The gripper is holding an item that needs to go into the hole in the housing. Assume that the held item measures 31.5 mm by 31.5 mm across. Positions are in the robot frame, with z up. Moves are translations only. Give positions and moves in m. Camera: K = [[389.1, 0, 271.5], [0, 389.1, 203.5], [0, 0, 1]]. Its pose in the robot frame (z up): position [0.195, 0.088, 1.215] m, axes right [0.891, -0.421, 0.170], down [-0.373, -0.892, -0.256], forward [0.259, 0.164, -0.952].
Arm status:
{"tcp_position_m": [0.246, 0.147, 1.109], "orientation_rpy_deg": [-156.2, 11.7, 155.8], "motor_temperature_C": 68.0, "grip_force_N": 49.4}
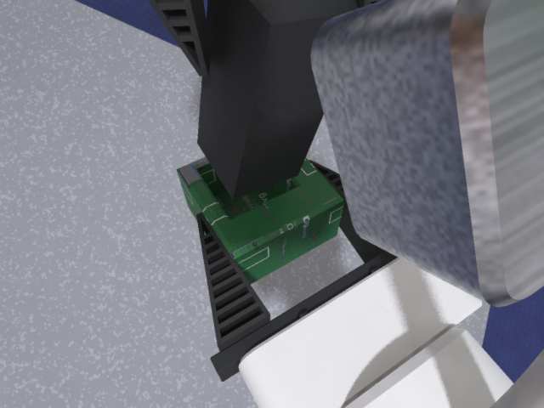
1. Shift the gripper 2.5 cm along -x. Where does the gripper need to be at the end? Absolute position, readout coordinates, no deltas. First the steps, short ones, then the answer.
Now at [0.246, 0.147, 1.109]
Move by [-0.025, 0.000, 0.000]
x: 0.246 - 0.025 = 0.221
y: 0.147 + 0.000 = 0.147
z: 1.109 + 0.000 = 1.109
=> [0.221, 0.147, 1.109]

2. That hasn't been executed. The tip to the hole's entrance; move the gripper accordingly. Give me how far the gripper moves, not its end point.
[0.000, -0.001, -0.017]
